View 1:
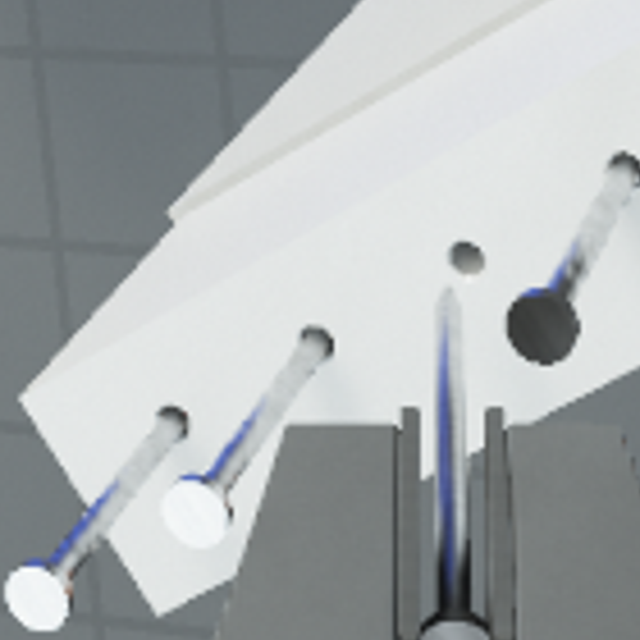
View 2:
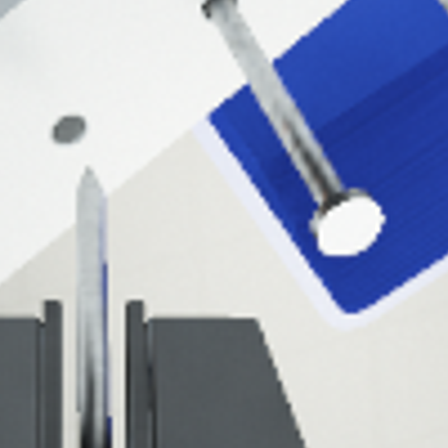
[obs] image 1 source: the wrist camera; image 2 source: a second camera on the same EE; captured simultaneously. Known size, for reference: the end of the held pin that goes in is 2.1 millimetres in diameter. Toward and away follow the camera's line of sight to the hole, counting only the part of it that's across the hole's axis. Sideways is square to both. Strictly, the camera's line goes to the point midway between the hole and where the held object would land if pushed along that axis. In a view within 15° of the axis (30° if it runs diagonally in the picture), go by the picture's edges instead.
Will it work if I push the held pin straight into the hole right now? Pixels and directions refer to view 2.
Not yet. Tilt the held pin's tail end 14 degrees right and 14 degrees to the far side, pivoting on its tip. Then slide it straight in.
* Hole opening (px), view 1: [466, 260]
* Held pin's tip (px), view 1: [447, 284]
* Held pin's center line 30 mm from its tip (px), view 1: [453, 581]
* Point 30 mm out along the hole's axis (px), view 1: [329, 475]
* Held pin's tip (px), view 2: [89, 166]
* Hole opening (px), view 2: [69, 130]
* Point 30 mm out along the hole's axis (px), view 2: [213, 439]
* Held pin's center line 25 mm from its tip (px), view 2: [93, 400]
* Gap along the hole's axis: 4.0 mm
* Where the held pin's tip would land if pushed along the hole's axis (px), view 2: [72, 130]
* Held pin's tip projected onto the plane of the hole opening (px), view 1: [463, 259]
